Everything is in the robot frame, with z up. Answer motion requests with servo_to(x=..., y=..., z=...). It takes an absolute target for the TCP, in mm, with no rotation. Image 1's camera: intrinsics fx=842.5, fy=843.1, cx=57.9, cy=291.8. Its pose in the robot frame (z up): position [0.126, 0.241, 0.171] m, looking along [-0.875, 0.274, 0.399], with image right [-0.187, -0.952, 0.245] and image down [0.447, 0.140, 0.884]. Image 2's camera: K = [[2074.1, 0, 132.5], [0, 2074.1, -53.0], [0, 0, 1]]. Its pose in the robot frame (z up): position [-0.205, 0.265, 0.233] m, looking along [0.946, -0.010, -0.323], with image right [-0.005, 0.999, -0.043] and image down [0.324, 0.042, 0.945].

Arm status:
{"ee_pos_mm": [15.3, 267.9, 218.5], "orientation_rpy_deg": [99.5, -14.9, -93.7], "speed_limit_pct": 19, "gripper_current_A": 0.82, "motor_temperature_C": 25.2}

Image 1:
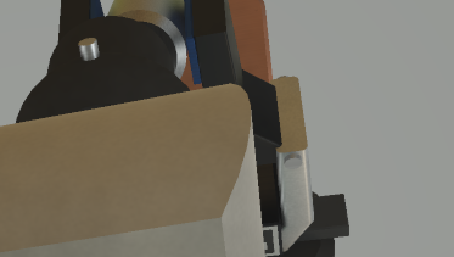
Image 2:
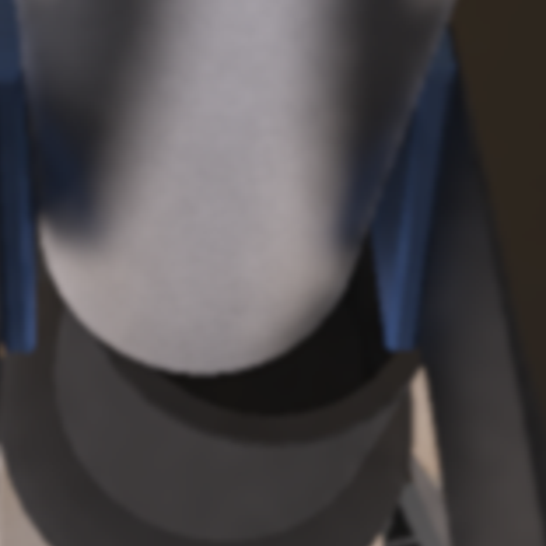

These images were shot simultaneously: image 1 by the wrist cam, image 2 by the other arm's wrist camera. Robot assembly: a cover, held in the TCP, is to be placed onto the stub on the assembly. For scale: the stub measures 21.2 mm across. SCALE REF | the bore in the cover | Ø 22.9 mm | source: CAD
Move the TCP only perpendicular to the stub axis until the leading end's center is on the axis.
servo_to(x=15.2, y=262.9, z=219.5)
